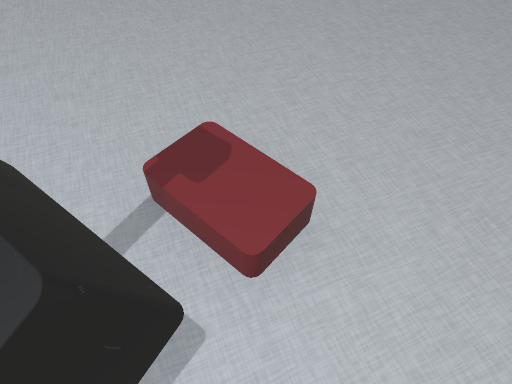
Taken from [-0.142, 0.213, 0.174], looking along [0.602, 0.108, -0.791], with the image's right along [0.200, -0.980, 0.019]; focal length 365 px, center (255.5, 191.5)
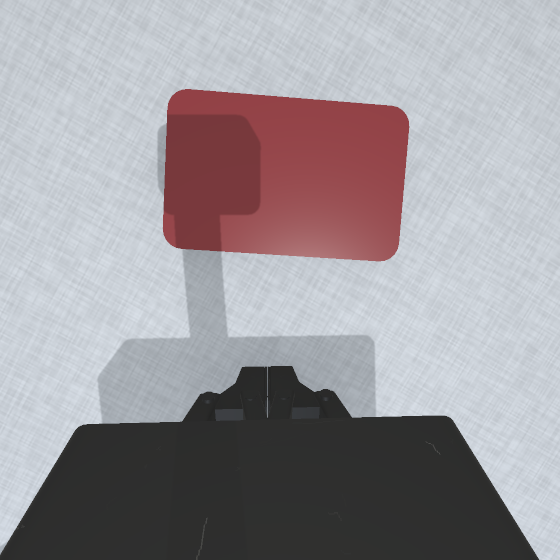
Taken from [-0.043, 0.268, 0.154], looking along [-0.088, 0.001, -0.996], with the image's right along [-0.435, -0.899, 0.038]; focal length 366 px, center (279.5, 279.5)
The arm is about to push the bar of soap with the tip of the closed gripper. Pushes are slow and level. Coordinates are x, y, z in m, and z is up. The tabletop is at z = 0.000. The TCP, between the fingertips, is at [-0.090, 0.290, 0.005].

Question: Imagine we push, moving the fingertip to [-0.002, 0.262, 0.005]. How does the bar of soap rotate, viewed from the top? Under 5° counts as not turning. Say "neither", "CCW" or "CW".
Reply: CW
